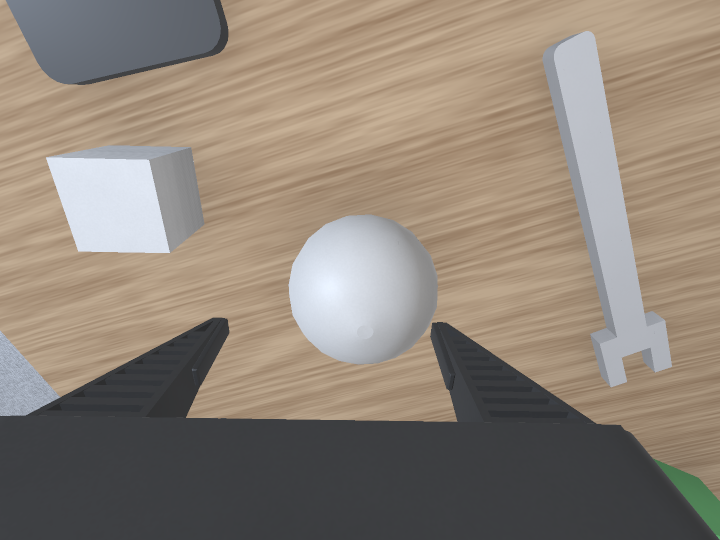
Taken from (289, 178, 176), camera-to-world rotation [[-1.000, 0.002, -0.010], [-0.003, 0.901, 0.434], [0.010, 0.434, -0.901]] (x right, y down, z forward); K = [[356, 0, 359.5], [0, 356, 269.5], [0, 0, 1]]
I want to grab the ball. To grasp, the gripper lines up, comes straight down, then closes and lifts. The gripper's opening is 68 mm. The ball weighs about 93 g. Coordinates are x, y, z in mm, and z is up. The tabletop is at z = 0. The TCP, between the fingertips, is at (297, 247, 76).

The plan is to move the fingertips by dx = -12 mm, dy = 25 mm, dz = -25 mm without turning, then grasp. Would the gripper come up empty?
Yes.

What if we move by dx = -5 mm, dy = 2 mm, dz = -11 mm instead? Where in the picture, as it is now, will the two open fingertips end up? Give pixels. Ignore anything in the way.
(252, 313) and (437, 317)

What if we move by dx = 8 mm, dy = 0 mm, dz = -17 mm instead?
(221, 299) and (400, 303)

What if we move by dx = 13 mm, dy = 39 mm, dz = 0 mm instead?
(210, 409) and (388, 412)

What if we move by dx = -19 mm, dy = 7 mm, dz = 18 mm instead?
(278, 379) and (503, 383)

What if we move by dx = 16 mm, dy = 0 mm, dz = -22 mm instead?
(206, 292) and (380, 296)

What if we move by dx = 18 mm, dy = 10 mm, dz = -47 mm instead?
(225, 285) and (371, 288)

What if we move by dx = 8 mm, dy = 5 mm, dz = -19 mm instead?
(225, 306) and (400, 310)

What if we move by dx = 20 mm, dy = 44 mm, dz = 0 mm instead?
(196, 419) and (371, 422)
